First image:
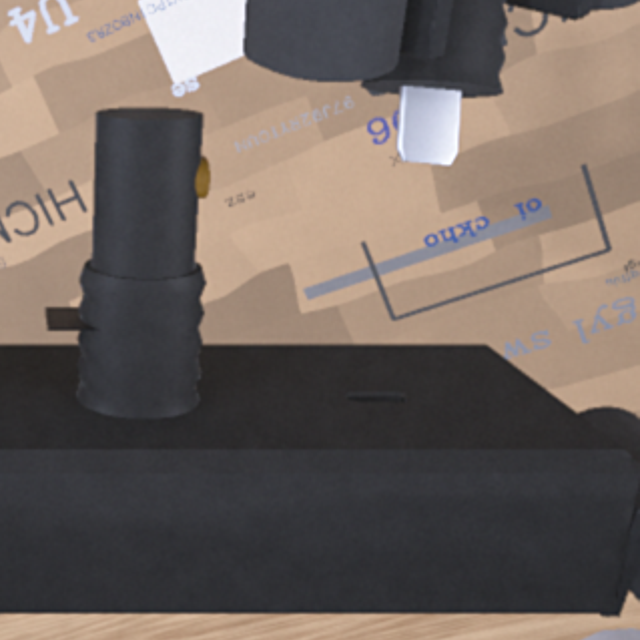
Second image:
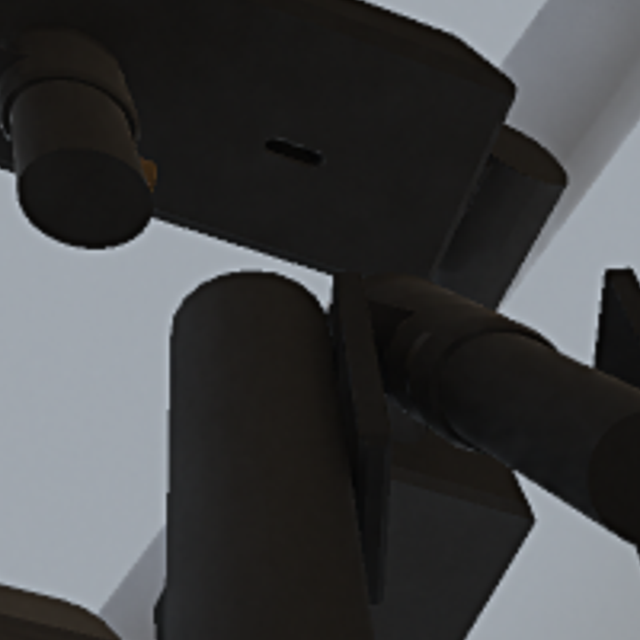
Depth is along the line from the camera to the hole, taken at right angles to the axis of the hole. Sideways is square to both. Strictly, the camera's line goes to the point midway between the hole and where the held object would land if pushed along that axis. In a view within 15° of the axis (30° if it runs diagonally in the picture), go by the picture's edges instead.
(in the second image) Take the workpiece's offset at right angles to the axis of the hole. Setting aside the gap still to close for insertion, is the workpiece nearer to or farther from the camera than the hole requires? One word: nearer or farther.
farther
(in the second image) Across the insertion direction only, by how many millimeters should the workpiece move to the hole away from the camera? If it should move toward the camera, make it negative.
-2 mm
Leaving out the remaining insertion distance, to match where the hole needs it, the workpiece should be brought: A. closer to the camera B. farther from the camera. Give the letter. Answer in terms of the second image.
A
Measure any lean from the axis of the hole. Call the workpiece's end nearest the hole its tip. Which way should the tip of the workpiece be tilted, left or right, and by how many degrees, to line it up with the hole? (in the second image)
Right, 16 degrees
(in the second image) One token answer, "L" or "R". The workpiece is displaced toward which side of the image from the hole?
L
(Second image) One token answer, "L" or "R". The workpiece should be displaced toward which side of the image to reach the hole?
R
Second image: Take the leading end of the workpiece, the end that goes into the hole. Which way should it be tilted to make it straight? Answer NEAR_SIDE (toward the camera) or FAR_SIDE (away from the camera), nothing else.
NEAR_SIDE
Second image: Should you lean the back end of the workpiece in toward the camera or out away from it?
away
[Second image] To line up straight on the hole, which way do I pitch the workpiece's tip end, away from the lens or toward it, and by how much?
Toward the lens, 5°
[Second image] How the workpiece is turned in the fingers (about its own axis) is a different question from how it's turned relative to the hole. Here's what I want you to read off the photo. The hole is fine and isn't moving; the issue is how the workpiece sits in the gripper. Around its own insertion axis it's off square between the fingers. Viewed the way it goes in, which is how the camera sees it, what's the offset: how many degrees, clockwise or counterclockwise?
19 degrees clockwise
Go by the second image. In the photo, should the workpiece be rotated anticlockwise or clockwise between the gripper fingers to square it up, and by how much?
It should be rotated 19° anticlockwise between the fingers.
